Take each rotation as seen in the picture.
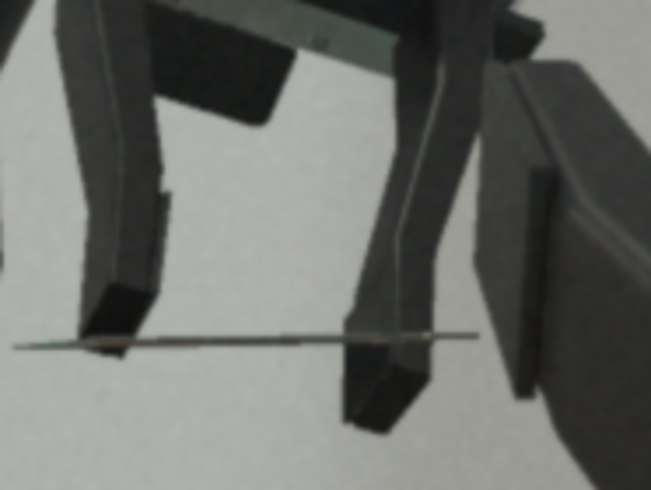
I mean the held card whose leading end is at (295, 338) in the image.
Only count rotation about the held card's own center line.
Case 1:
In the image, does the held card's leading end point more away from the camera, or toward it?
toward
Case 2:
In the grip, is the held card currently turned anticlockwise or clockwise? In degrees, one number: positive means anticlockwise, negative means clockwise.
17
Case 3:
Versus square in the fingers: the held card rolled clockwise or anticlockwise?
anticlockwise
